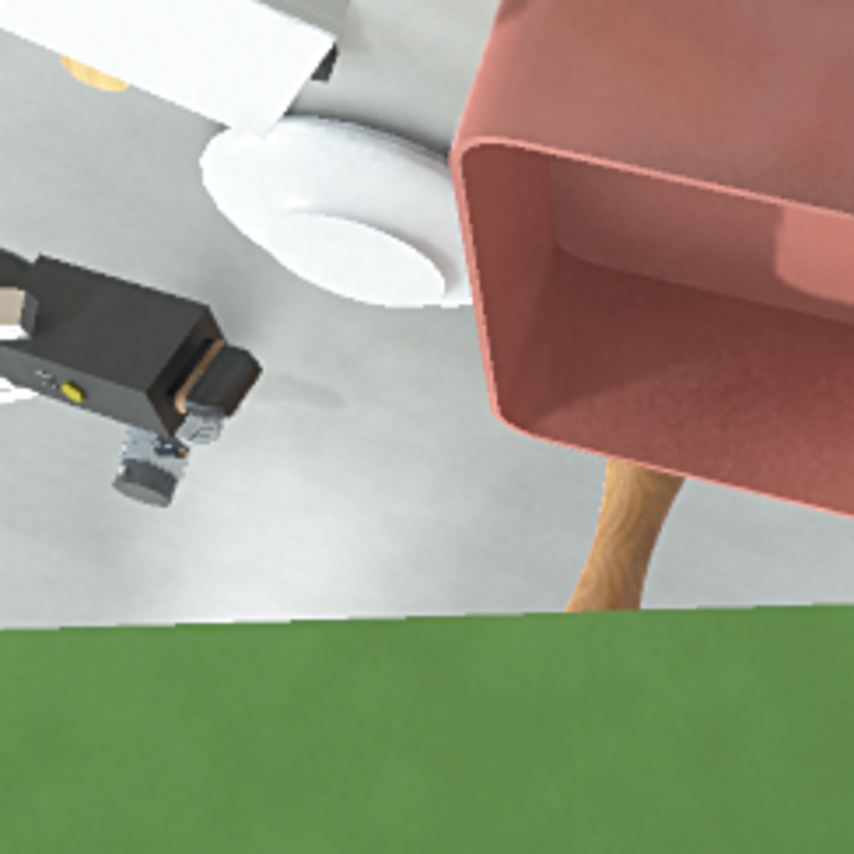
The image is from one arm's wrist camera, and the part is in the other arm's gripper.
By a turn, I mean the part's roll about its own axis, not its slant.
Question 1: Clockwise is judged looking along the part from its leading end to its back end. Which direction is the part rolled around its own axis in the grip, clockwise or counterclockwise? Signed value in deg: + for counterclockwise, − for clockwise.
-14
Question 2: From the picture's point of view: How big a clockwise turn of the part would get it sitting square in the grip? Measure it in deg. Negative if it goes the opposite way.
-14
